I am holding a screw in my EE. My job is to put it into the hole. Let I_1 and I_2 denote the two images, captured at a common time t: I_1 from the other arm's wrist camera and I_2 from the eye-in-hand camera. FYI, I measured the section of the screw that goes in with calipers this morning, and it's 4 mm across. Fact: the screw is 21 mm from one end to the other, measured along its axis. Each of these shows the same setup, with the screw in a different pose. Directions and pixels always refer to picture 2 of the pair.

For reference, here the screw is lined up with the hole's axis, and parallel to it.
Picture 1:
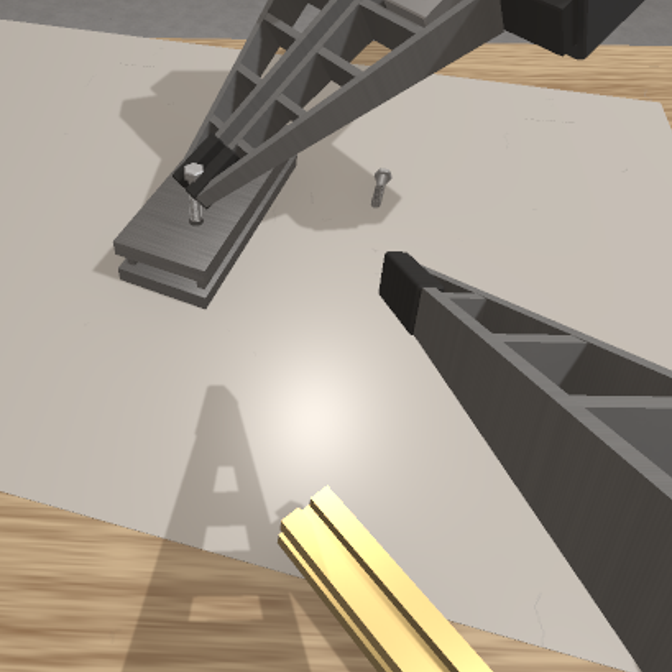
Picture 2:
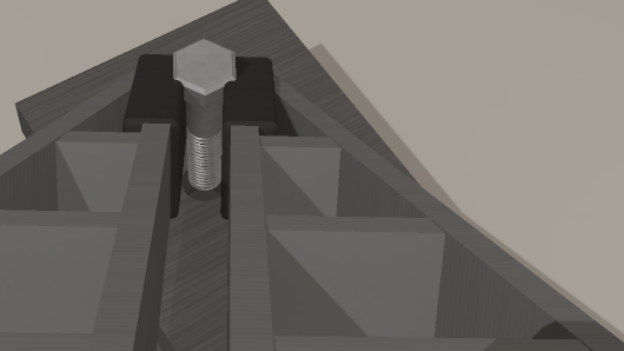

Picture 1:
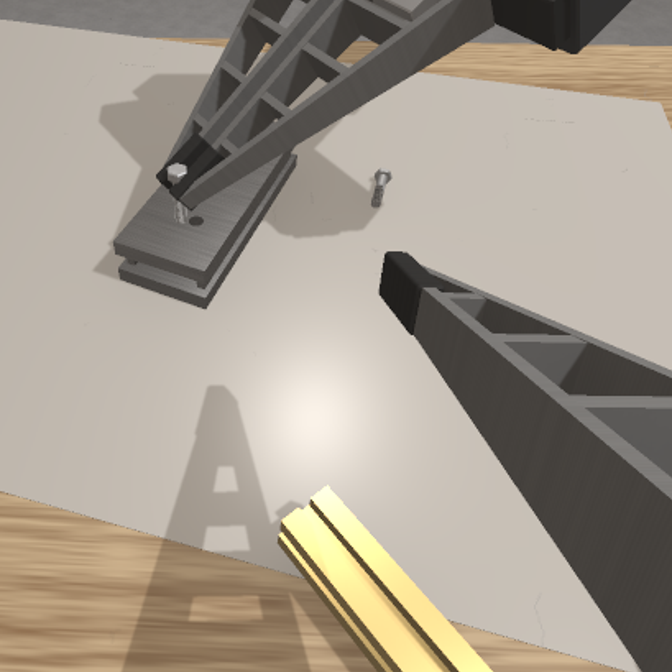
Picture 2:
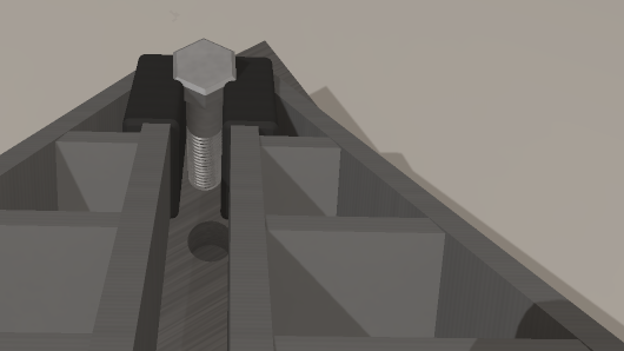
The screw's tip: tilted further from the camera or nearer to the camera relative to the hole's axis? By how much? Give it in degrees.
nearer, 1°
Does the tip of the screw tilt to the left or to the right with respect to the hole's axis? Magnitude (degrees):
0°
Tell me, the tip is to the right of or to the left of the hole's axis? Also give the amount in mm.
left, 0.7 mm
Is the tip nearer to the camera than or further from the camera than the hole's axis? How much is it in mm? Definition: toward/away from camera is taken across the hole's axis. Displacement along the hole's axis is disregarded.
further, 6.3 mm
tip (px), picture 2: (204,176)
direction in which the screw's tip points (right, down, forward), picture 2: [-0.07, 0.54, 0.84]

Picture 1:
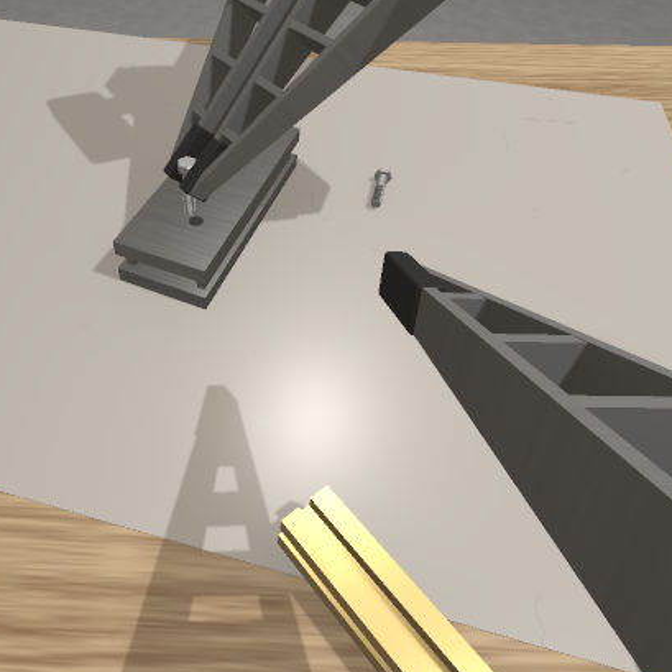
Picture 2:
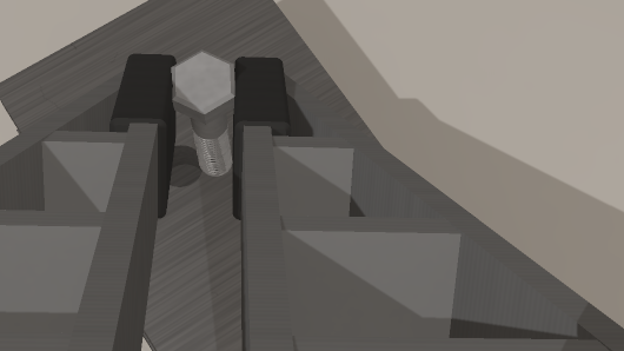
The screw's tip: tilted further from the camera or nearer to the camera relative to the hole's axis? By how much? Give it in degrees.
0°
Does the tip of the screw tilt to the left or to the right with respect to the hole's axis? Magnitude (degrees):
0°
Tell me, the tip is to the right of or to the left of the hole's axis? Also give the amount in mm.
right, 4.1 mm
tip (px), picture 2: (215,161)
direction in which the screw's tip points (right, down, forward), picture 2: [-0.01, 0.38, 0.93]
